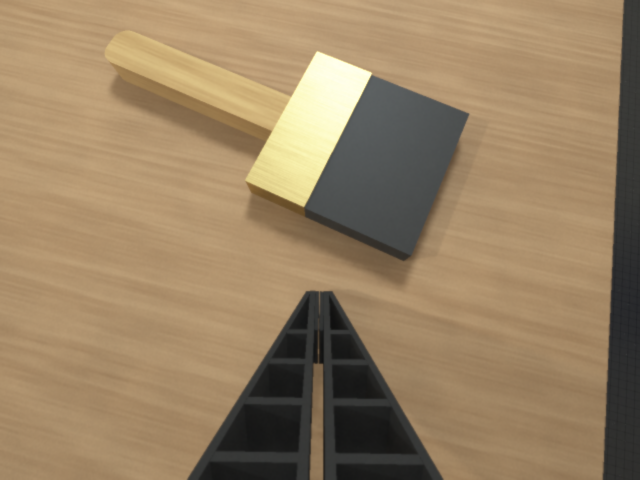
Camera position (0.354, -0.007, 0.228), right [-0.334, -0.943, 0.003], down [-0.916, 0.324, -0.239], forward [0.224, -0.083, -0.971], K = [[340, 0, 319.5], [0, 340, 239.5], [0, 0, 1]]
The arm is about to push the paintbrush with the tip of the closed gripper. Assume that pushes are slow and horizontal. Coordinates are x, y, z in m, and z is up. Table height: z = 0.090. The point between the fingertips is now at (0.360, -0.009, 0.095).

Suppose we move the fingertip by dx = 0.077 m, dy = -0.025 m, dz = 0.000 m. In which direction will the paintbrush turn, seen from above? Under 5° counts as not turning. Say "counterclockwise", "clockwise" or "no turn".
counterclockwise
